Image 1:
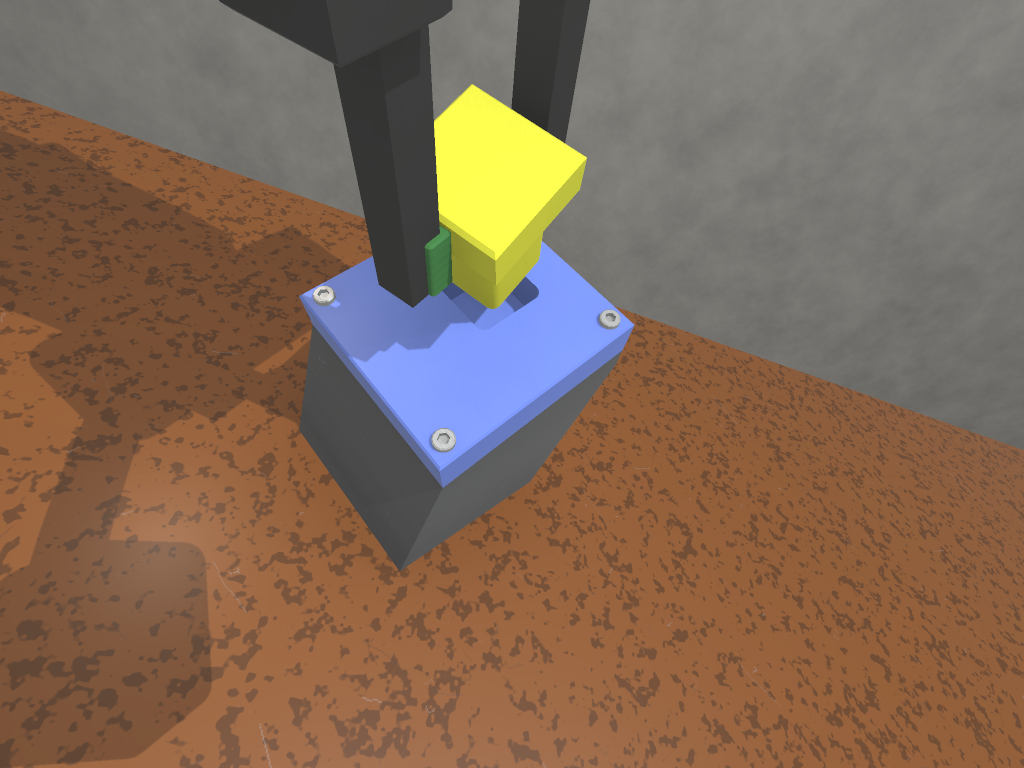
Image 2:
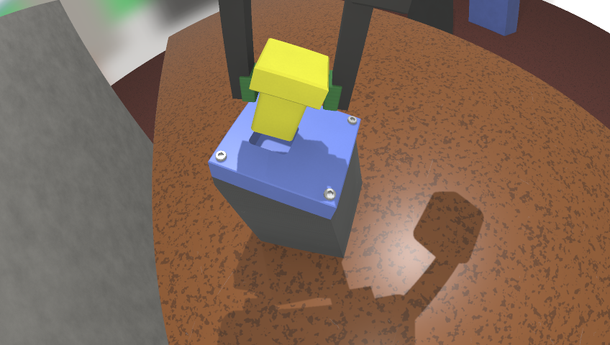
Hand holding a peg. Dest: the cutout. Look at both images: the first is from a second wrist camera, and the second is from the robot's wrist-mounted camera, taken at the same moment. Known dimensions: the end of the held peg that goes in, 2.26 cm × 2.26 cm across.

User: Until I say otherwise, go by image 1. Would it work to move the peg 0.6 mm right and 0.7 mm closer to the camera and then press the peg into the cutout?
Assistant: Not yet. Swing the peg's tail end 2° right and 11° farther from the camera, pivoting on its tip. Twist it 12° clockwise, as seen from its tail end. Then make that move, and slide it straight in.
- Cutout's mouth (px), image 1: (488, 287)
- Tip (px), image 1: (487, 261)
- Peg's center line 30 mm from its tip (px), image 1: (484, 193)
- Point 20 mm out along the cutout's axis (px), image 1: (490, 240)
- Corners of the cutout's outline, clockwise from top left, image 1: (433, 281), (493, 246), (543, 293), (482, 333)
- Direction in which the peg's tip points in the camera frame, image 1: [-0.02, 0.29, 0.96]
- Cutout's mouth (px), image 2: (274, 134)
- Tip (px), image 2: (274, 122)
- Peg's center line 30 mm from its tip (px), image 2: (290, 76)
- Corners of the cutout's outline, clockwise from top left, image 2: (263, 115), (300, 127), (286, 155), (247, 142)
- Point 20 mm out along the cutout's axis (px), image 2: (276, 108)
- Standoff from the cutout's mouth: 11.0 mm
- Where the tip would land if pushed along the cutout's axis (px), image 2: (273, 135)
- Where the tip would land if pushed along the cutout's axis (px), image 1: (486, 285)
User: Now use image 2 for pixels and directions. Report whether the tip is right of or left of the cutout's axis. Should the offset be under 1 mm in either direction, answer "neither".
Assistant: neither
